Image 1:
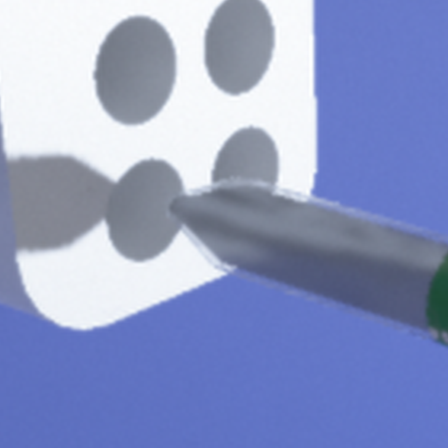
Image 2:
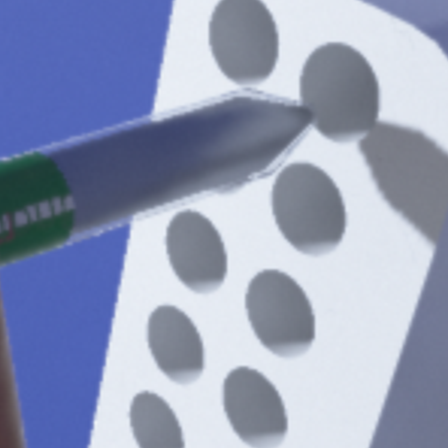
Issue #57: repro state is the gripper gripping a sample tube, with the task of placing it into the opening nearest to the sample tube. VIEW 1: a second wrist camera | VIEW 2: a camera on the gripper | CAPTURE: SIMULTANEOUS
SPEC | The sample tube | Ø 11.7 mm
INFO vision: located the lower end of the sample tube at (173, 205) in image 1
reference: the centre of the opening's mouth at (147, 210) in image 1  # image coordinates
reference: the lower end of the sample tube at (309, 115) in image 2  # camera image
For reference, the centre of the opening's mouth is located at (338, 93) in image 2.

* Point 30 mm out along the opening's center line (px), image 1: (331, 266)
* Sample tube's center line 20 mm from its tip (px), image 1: (292, 242)
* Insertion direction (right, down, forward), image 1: [-0.85, -0.26, 0.46]
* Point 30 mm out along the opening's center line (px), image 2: (164, 141)
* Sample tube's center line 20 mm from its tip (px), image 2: (197, 150)
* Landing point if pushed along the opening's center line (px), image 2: (336, 107)
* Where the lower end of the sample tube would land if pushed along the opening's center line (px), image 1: (144, 196)

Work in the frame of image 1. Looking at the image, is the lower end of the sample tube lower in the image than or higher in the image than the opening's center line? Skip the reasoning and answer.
Higher

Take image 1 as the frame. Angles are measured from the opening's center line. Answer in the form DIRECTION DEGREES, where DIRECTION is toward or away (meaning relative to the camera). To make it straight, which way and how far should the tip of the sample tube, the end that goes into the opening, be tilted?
toward 1.6

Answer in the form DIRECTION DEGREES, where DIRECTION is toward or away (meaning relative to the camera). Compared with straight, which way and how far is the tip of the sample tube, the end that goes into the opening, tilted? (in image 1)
away 1.6

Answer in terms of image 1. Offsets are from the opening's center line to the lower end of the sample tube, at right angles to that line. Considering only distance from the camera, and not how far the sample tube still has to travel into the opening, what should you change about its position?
Move it farther from the camera

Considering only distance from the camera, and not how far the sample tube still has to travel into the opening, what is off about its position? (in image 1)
It is too close to the camera
